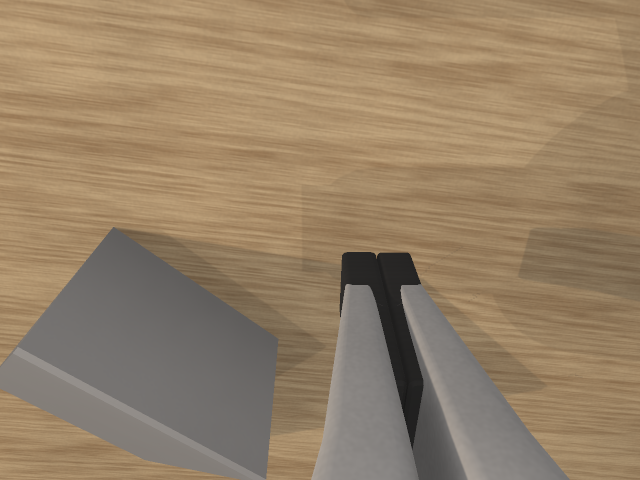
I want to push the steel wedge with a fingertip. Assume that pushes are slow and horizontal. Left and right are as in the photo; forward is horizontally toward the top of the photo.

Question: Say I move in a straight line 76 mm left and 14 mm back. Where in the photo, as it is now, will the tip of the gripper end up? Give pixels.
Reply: [29, 340]

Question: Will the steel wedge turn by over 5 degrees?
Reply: Yes

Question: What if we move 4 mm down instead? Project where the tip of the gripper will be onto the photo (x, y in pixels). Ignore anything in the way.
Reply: [371, 271]

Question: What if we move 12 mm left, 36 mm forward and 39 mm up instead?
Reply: [322, 210]

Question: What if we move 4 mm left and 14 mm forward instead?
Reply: [356, 225]

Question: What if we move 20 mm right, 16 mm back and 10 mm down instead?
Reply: [445, 310]
